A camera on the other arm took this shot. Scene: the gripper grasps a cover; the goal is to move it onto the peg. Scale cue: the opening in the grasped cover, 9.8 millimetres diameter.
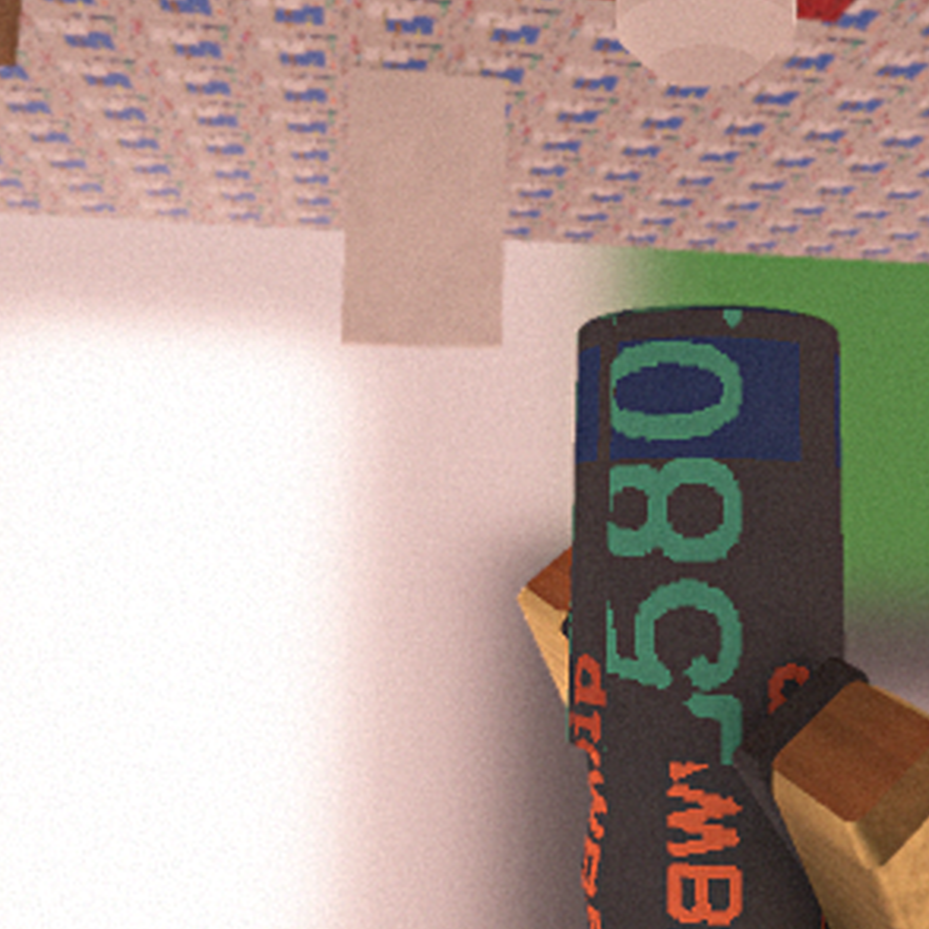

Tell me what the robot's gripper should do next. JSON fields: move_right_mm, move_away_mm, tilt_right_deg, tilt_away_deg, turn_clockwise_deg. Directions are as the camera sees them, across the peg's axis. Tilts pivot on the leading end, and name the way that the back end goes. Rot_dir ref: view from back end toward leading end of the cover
{"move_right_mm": -0.2, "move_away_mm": -3.7, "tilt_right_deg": 0, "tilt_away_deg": 0, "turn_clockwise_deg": 0}
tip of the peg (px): (705, 66)
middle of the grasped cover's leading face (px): (707, 330)
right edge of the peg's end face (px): (758, 66)
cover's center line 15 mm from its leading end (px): (705, 632)
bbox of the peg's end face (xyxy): [652, 44, 758, 87]
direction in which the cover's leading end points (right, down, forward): [0.02, -0.98, 0.19]
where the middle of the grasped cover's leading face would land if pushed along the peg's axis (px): (708, 95)
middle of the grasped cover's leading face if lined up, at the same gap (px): (703, 315)
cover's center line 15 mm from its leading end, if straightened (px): (705, 632)
